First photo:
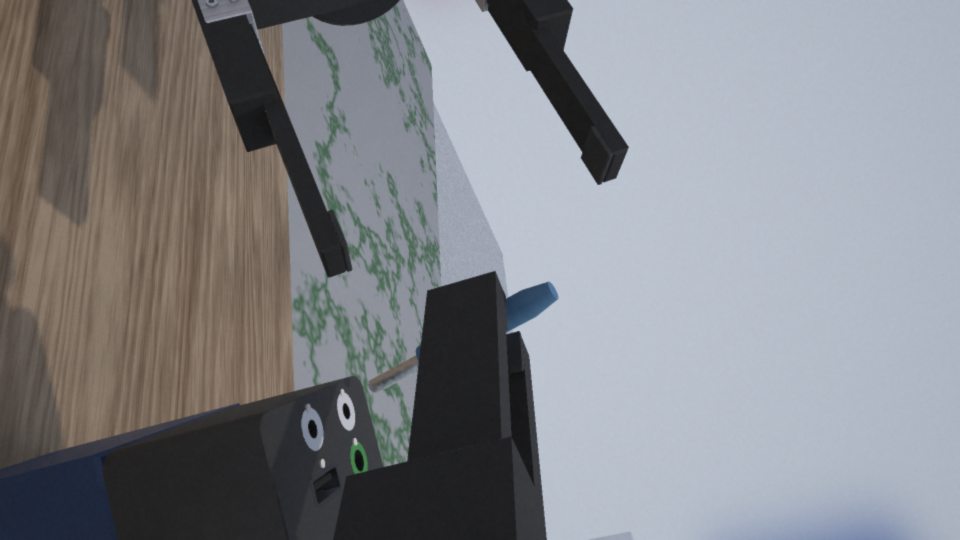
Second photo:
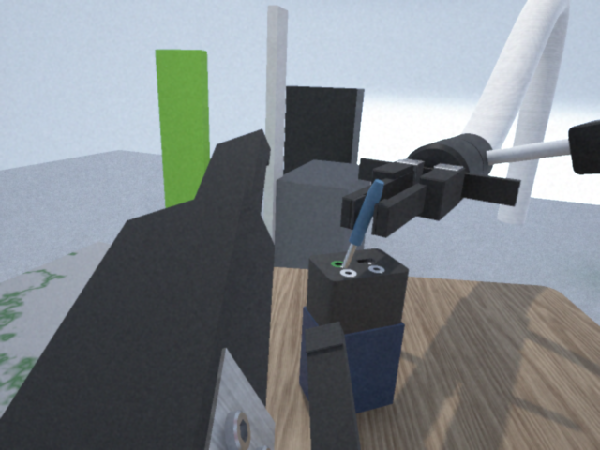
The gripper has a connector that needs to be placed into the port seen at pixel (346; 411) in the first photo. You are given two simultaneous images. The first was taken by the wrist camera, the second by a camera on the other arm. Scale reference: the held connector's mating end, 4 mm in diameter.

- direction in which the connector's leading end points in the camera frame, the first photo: [-0.82, 0.47, 0.33]

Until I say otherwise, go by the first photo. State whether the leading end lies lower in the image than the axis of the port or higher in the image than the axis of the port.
higher

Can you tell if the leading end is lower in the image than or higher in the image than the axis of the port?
higher

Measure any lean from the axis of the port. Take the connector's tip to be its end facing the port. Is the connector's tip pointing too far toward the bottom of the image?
Yes

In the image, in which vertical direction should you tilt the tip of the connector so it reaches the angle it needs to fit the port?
Up
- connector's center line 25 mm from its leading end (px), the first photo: (446, 347)
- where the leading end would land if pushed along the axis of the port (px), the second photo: (344, 276)
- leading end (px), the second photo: (344, 266)

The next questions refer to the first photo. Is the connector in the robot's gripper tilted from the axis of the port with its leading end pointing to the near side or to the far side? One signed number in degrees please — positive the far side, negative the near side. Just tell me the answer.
11

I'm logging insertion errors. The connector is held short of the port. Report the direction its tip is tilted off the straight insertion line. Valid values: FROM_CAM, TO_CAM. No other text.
FROM_CAM
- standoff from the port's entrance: 6.6 mm
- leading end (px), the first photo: (372, 387)
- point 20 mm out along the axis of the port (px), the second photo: (351, 243)
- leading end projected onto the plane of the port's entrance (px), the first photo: (349, 392)
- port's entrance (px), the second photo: (348, 272)

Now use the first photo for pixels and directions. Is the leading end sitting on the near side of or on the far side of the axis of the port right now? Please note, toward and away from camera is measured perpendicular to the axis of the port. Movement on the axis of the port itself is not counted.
far side

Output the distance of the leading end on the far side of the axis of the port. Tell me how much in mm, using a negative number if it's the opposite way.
4.8

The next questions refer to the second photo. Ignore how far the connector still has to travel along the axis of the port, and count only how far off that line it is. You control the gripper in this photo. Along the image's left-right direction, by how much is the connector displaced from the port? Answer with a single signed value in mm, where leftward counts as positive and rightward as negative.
+2.4 mm

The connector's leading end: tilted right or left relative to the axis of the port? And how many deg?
14 deg left
